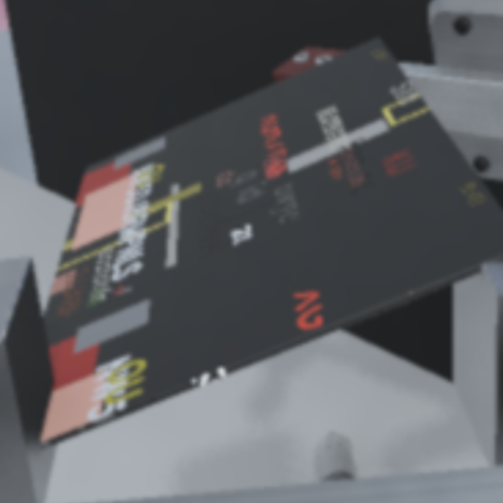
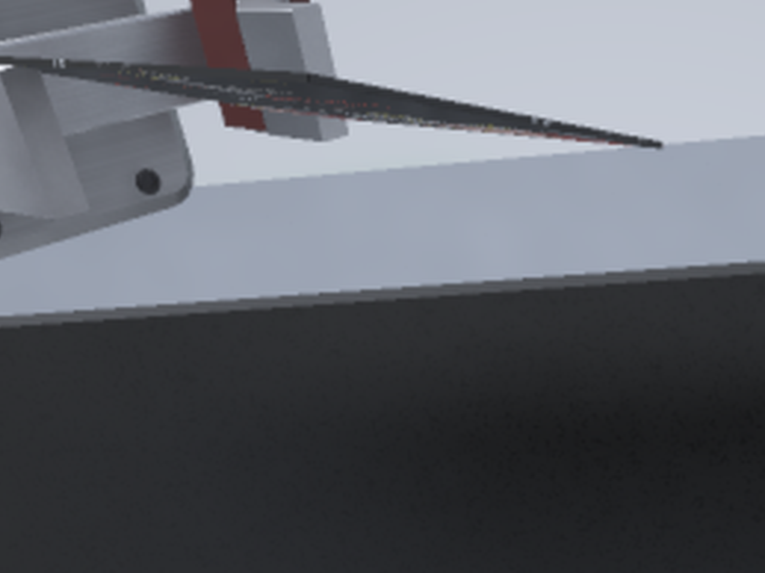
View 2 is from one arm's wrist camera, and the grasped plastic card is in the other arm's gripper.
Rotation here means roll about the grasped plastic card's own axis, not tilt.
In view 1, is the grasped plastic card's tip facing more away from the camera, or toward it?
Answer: Away
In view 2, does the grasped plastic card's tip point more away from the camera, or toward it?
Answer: Toward
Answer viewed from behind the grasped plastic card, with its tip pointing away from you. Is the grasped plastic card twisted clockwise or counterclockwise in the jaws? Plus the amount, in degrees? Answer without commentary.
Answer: Counterclockwise, 19°
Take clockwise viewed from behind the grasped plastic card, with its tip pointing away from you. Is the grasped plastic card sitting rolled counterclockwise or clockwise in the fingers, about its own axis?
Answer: Counterclockwise
